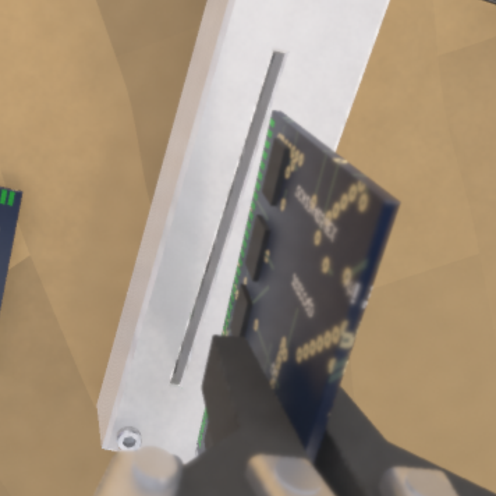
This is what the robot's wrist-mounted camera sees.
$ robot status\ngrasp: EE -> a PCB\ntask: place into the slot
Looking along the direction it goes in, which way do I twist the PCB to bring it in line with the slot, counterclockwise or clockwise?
Twist it 7° clockwise.
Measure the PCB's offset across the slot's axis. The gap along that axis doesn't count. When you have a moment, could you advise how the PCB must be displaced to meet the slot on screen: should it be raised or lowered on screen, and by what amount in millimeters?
Raised, 10.7 mm
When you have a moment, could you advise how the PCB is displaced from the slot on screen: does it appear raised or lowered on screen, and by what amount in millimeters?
Lowered, 10.7 mm
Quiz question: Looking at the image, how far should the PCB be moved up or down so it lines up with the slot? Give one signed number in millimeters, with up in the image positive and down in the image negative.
+10.7 mm
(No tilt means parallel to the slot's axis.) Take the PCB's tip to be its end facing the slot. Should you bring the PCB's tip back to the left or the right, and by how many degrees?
The left, 8°
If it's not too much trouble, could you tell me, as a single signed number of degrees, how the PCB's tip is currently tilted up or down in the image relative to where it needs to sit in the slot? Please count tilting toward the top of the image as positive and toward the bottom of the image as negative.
+5°
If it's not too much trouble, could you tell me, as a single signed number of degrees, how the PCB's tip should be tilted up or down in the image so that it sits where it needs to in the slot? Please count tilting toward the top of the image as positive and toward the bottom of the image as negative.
-5°
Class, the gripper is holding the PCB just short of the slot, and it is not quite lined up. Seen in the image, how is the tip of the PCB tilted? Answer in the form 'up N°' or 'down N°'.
up 5°
